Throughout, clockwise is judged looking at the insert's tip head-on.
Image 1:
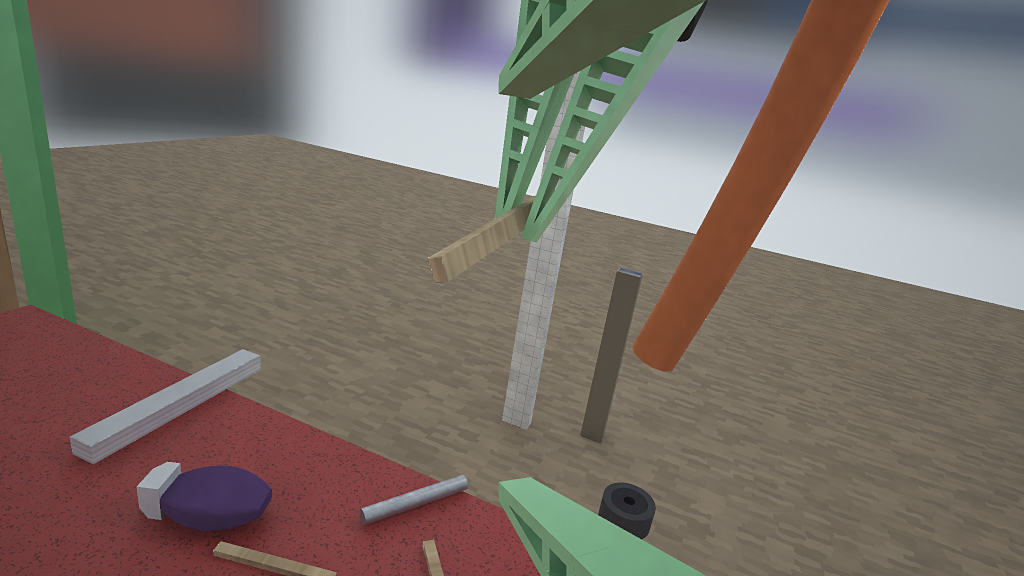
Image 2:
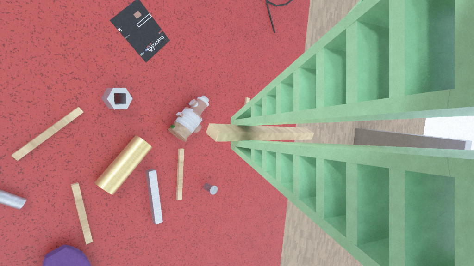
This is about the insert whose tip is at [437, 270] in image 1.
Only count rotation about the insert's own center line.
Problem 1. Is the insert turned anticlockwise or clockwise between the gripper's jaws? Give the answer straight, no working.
Anticlockwise

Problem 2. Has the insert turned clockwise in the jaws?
No
